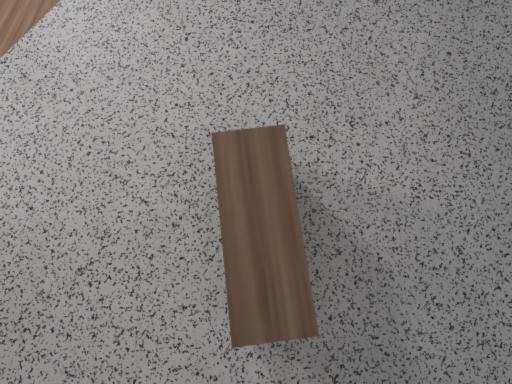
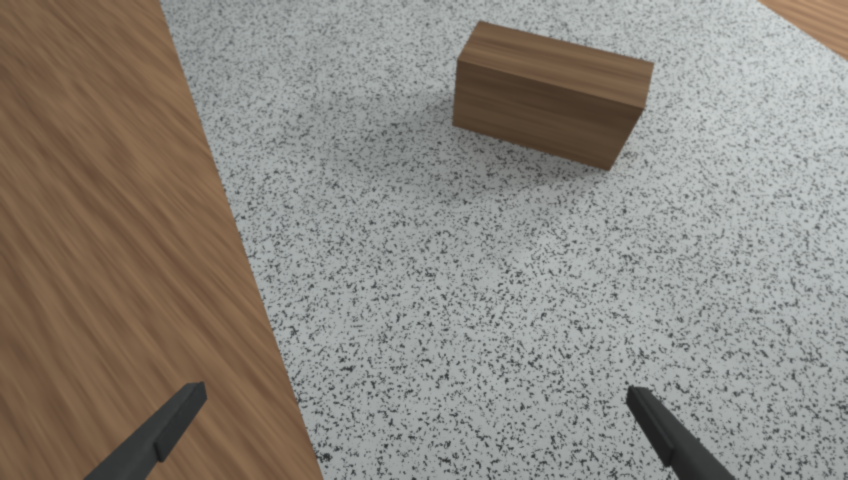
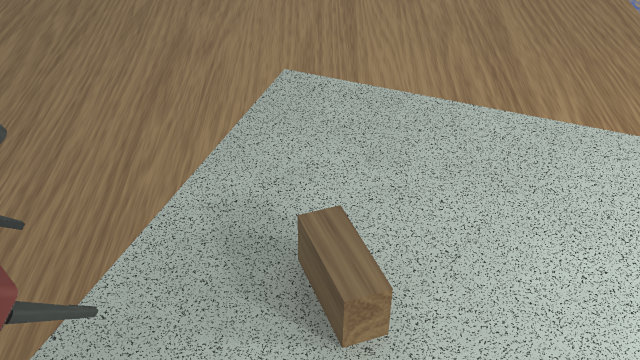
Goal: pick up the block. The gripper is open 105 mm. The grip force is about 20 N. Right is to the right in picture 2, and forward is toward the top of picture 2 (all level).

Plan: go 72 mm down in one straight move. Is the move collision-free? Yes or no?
Yes
